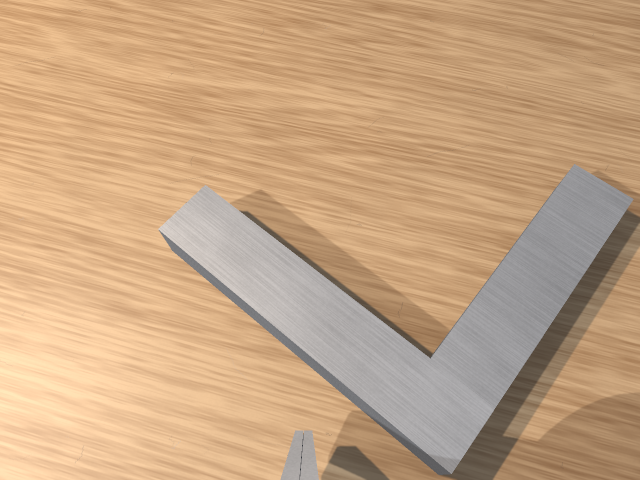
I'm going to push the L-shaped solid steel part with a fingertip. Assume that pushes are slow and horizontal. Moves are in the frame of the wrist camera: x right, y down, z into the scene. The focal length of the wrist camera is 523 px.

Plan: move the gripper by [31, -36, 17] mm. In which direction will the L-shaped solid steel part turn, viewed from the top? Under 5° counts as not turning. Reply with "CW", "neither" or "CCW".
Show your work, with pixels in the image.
The push goes from [304, 450] to [388, 336].
In the image, it goes mostly up.
The center of mass is at [408, 303].
The push's line passes through the center of mass.
Pushing up, through the center of mass, slides it with almost no turn.
Answer: neither
